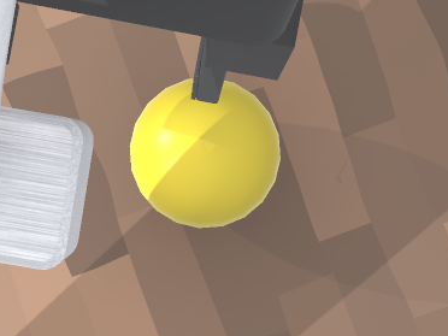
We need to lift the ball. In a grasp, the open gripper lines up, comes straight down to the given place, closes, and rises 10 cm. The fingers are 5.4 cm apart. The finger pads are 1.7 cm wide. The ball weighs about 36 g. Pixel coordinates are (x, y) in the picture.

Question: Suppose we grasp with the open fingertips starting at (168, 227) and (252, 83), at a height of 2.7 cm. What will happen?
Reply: It's held firmly, and lifts cleanly.
